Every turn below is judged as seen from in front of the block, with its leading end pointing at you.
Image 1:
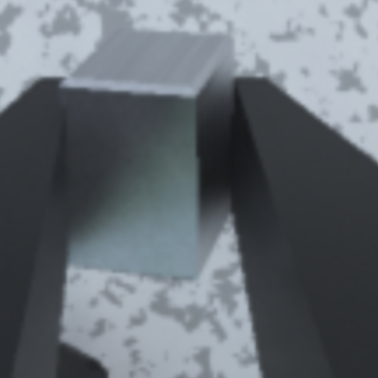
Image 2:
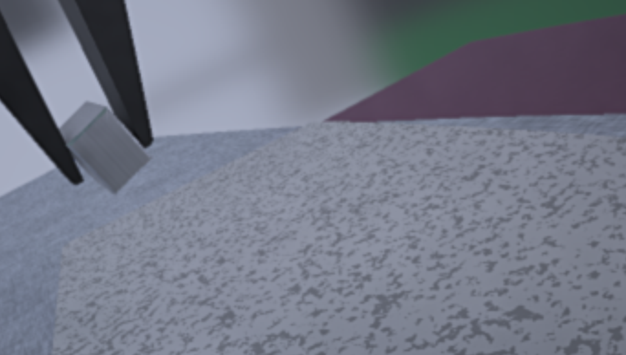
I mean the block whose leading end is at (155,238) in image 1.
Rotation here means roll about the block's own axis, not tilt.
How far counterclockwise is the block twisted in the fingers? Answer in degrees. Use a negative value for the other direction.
16.6
